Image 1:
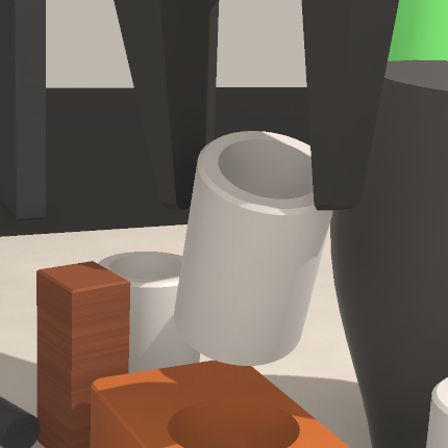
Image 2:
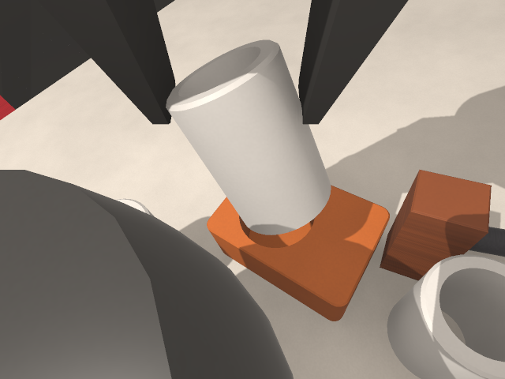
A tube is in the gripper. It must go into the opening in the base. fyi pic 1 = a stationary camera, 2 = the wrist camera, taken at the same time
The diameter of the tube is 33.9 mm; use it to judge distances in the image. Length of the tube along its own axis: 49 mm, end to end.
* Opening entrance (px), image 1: (234, 427)
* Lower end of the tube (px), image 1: (238, 319)
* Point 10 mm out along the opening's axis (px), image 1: (235, 391)
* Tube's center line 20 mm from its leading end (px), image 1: (250, 261)
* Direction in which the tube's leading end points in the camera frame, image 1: [-0.21, 0.78, 0.58]
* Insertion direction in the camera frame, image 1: [-0.08, 0.96, 0.27]
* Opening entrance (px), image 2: (276, 212)
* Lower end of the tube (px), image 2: (283, 197)
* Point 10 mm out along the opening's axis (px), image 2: (273, 200)
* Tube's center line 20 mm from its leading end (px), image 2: (261, 154)
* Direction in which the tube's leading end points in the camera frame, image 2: [0.42, 0.70, 0.58]
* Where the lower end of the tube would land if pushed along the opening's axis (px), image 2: (288, 229)
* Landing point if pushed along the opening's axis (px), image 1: (234, 410)
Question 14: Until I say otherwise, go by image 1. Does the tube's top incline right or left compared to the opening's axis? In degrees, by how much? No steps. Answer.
6° right
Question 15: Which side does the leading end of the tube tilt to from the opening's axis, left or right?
Left
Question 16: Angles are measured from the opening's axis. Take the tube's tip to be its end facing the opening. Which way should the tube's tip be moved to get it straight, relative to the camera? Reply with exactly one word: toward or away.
toward
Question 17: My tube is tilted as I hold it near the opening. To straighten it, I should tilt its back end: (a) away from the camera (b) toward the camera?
a
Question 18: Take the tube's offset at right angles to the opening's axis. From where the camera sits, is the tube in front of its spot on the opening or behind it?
behind
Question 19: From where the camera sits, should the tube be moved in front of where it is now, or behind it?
in front
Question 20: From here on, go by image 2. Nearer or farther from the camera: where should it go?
farther
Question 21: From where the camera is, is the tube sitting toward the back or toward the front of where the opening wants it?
front
